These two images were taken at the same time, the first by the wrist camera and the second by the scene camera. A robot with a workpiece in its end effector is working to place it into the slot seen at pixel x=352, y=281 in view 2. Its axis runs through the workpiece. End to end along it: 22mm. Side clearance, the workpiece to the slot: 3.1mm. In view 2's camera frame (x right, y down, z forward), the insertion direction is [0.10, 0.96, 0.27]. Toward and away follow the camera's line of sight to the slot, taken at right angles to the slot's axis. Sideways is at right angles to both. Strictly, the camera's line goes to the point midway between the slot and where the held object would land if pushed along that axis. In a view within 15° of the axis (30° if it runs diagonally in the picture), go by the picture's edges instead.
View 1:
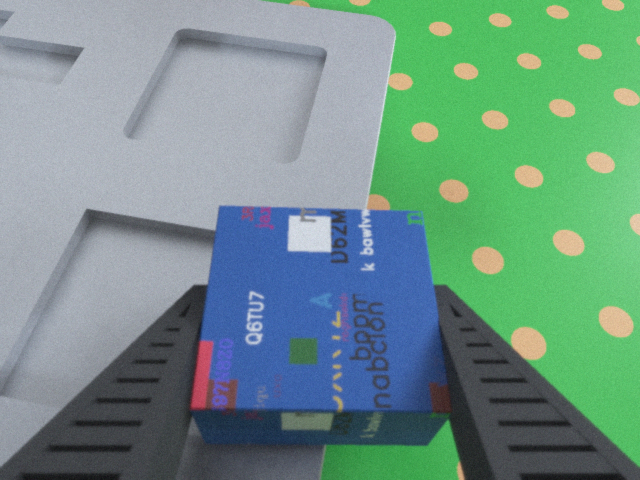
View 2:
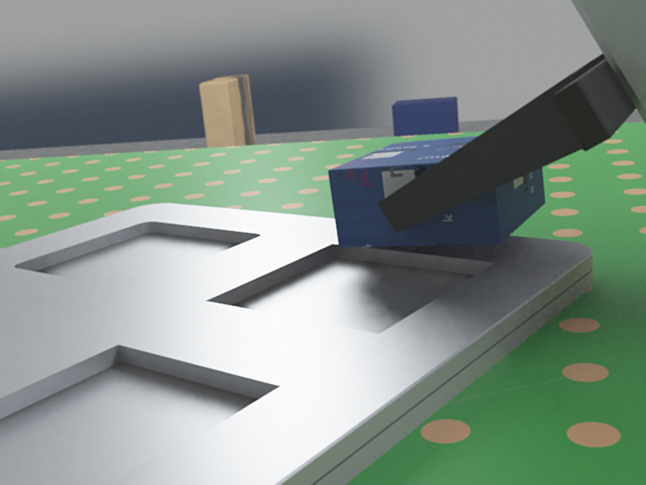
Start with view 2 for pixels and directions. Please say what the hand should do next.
Swing the workpiece's top 3° right and 3° toward the camera, pivoting on its leading end. Roll it 11° clockwise, as seen from its top. Move the workpiece 26 mm left and 36 mm toward the camera. Then slide it straight in.
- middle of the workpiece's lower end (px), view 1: (317, 342)
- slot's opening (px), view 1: (142, 309)
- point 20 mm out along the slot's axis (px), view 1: (117, 269)
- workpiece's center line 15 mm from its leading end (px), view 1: (320, 312)
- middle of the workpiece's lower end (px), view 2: (445, 225)
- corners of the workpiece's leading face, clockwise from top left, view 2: (338, 247), (402, 209), (545, 204), (501, 244)
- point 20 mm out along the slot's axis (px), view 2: (344, 203)
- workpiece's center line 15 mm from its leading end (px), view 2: (439, 173)
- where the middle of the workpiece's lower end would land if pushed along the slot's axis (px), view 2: (446, 235)
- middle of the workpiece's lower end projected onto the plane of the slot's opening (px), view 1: (316, 347)
